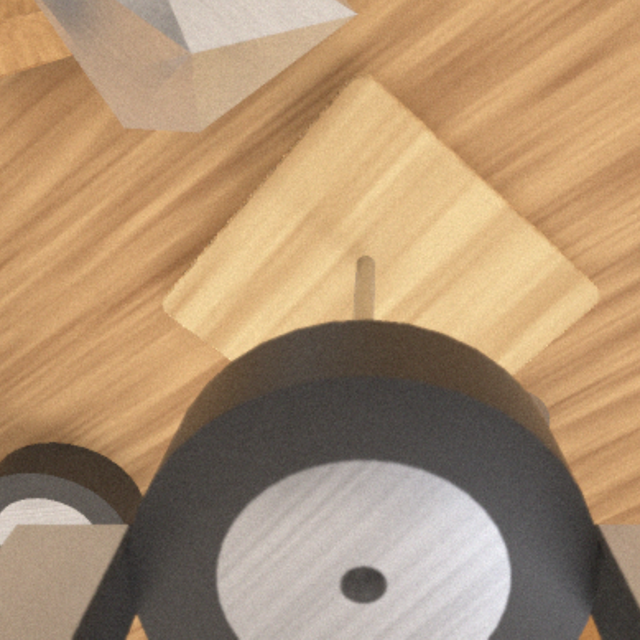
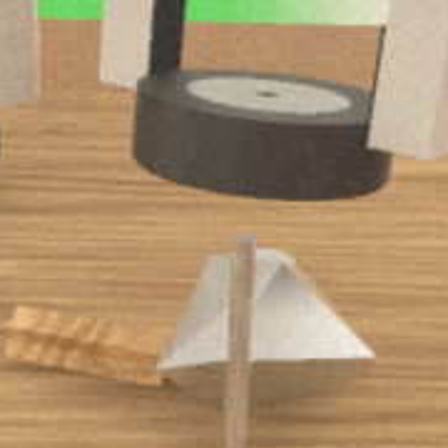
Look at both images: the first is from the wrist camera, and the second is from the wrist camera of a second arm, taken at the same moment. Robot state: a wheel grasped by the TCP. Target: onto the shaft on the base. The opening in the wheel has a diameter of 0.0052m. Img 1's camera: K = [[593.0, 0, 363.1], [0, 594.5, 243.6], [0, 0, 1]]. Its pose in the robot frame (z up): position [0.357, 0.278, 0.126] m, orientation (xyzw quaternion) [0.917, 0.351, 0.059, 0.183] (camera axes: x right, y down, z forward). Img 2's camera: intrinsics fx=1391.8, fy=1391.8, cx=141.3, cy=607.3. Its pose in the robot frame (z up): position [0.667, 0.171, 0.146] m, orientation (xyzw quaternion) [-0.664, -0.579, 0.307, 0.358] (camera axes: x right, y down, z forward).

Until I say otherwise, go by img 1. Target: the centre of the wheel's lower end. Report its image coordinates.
[363, 495]
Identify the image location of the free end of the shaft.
[358, 438]
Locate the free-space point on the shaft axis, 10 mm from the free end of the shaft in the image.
[356, 487]
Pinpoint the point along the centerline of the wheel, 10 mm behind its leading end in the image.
[363, 556]
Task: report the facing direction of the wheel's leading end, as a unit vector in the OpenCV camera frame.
[0.00, -0.29, 0.96]
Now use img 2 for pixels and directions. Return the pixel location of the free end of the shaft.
[244, 238]
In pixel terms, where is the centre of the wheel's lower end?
[259, 168]
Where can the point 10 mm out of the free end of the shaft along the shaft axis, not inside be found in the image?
[247, 188]
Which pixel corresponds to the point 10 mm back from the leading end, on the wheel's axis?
[265, 115]
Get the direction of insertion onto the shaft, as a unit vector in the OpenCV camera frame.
[-0.01, 0.83, 0.55]
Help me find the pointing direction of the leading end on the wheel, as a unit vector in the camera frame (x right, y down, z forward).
[-0.08, 0.86, 0.51]
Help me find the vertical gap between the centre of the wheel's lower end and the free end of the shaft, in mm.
13.8
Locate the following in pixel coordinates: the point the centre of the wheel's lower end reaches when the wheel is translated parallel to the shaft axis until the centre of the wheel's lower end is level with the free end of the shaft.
[255, 236]
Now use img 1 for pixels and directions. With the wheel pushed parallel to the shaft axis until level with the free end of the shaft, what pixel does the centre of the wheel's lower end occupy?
[365, 426]
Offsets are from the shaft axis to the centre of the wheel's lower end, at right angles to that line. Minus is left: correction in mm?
-1.0 mm
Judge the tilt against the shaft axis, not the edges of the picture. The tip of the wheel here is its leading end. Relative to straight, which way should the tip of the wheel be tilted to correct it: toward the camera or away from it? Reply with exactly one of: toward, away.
toward
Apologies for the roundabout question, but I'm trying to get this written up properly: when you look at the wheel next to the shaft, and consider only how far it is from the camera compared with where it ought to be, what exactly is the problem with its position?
It's too close to the camera
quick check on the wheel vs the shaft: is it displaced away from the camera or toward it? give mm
toward the camera, 2.4 mm
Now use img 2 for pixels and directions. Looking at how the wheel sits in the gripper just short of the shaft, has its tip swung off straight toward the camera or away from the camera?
Its tip has swung 3° toward the camera.
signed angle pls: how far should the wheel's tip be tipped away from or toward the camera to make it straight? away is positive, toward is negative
+3°
